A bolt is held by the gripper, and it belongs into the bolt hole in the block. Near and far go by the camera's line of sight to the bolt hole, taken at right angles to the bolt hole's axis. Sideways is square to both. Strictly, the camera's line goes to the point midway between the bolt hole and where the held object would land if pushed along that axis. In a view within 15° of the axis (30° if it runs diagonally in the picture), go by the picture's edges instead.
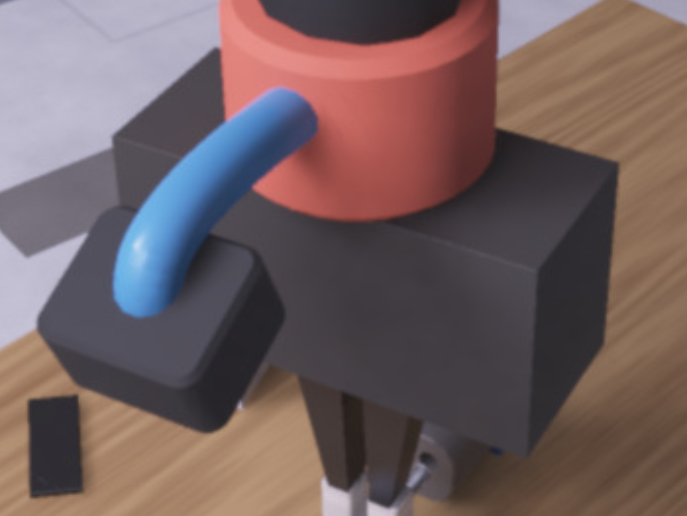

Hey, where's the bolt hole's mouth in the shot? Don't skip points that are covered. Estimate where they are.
[428, 461]
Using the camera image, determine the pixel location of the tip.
[422, 471]
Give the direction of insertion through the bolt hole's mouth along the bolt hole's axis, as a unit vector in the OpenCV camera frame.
[0.55, -0.50, 0.67]
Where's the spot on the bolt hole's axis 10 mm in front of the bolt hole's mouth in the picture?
[411, 481]
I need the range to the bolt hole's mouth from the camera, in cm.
54.1 cm
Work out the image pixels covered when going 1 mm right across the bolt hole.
3.4
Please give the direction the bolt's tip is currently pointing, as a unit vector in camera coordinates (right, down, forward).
[0.56, -0.50, 0.66]
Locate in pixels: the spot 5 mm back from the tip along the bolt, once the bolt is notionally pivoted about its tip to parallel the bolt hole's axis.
[413, 481]
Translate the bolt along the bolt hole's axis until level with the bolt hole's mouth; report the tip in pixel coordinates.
[437, 454]
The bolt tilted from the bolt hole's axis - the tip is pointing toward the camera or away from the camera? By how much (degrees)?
Hard to tell from this view: probably between 26° toward and 3° away. I'd look again from closer, or from another side.
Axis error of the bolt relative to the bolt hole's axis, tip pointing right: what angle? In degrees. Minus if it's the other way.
0
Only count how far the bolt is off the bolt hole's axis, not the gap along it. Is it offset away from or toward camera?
Toward
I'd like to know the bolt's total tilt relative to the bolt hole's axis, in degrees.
1°
